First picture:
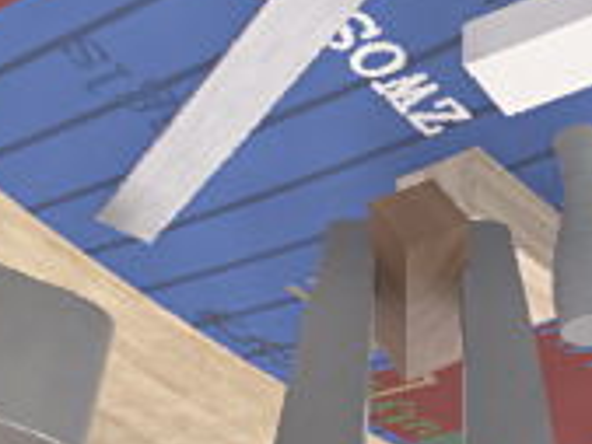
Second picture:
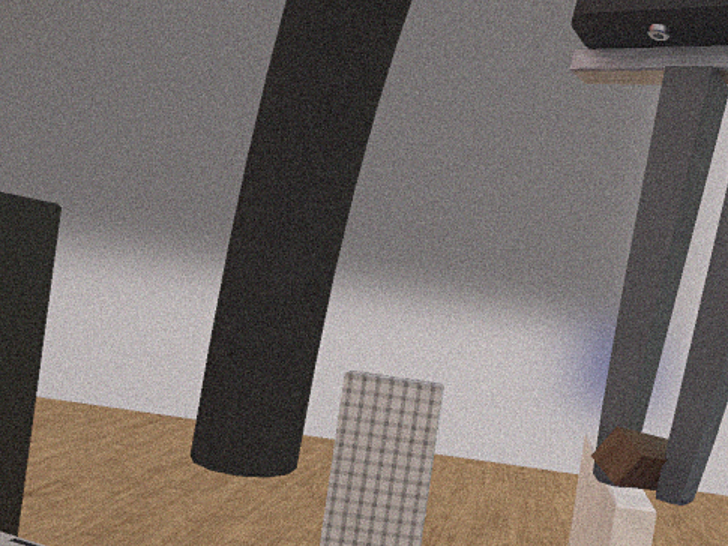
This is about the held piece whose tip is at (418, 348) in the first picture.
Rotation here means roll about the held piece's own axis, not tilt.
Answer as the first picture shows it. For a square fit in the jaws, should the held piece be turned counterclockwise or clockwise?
Clockwise
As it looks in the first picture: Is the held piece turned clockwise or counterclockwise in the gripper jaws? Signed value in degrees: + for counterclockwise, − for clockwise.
31.1
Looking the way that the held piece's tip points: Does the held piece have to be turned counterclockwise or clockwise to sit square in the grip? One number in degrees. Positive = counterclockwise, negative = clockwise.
-31.1
